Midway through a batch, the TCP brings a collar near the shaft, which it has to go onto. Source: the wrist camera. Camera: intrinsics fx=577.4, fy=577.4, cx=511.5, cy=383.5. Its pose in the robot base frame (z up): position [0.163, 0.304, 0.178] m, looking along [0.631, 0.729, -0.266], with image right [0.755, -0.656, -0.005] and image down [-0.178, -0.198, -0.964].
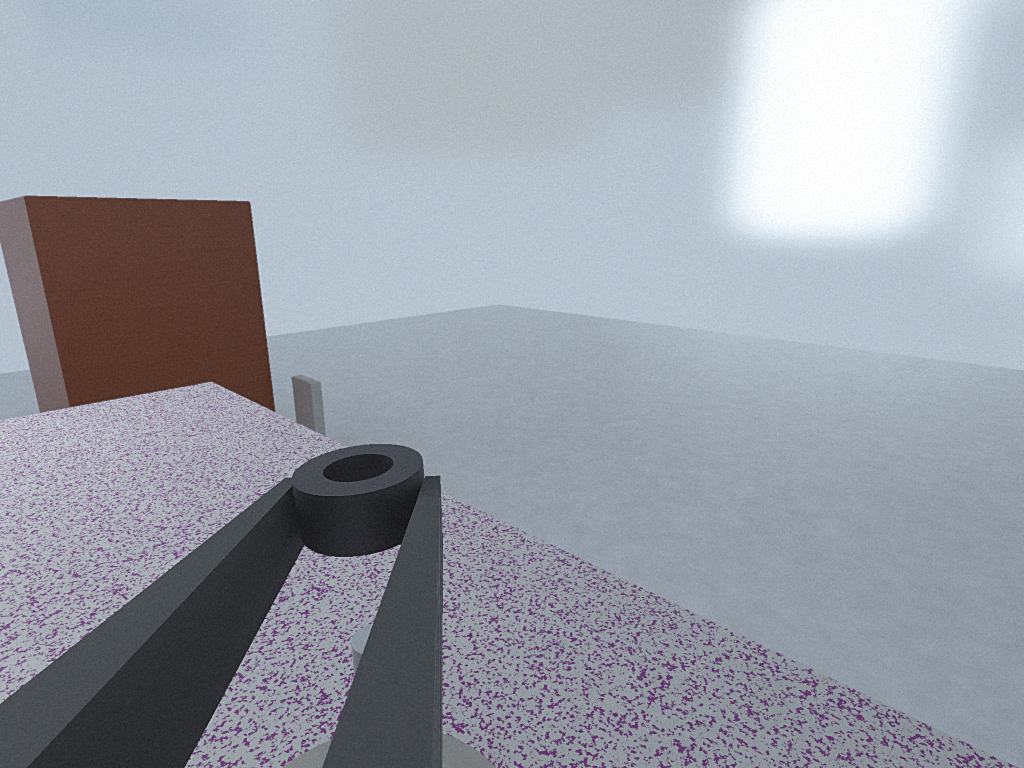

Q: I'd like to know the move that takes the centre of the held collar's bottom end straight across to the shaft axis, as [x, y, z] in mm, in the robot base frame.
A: [-2.2, -4.7, 0.0]
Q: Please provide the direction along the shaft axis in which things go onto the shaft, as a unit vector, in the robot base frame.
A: [0.00, 0.00, -1.00]
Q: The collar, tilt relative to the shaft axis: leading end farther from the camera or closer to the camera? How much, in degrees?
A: Closer, 0.8 degrees
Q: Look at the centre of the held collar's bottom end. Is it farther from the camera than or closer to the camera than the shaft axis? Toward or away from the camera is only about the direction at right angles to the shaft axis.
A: Farther
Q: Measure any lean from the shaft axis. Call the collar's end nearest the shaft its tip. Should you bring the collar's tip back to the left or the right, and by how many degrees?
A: The left, 2.7°
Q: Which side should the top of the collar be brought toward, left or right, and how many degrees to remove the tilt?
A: Right, 2.7°
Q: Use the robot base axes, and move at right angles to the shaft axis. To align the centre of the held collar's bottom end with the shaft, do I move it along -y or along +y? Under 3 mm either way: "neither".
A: -y
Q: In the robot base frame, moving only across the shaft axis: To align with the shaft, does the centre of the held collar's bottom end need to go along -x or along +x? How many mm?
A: -x, 2.2 mm
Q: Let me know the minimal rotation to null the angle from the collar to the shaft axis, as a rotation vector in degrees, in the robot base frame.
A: [2, 2, 0]
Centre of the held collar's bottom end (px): (366, 523)
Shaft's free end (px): (375, 638)
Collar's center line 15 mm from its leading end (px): (359, 469)
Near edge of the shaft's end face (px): (376, 654)
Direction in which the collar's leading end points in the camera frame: [0.05, 0.96, 0.27]
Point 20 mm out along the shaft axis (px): (370, 570)
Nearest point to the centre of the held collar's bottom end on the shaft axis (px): (367, 533)
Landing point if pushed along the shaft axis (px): (374, 625)
